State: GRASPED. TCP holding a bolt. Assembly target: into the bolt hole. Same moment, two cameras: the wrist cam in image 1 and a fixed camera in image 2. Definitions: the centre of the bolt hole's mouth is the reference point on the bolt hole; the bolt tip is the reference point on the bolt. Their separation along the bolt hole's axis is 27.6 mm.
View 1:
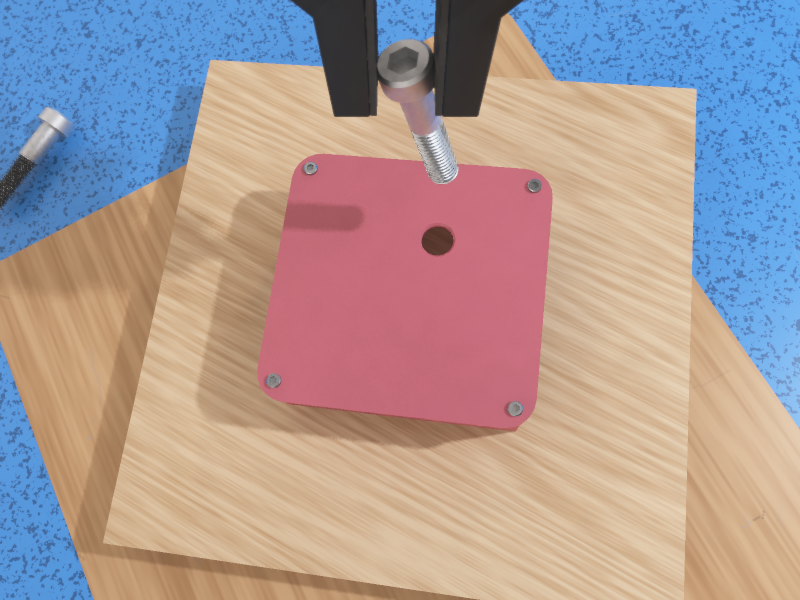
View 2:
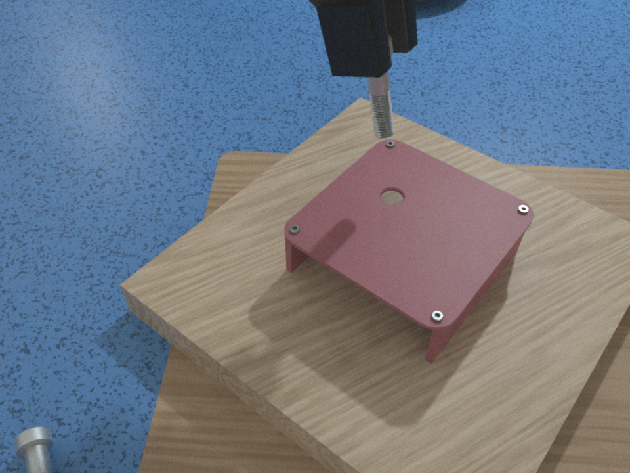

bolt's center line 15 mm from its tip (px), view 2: [380, 103]
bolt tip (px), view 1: [443, 171]
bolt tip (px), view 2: [384, 132]
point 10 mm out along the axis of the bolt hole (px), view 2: [395, 177]
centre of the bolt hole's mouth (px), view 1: [437, 239]
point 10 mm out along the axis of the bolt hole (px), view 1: [435, 227]
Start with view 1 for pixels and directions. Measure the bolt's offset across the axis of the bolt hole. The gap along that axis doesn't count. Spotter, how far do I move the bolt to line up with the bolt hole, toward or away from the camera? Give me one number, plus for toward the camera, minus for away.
+8.0 mm
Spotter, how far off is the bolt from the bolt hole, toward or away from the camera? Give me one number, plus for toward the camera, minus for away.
-8.0 mm
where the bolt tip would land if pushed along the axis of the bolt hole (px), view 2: [378, 184]
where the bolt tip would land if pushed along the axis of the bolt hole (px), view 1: [446, 213]
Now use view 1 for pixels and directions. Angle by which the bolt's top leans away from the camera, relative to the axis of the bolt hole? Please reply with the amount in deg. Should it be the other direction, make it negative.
+7.7
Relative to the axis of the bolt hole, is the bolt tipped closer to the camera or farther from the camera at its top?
farther
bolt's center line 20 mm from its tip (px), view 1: [426, 126]
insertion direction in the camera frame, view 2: [-0.01, 0.67, 0.75]
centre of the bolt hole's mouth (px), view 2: [392, 195]
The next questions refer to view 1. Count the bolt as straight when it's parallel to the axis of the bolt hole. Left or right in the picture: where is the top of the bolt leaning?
Left
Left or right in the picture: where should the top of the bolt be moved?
Right
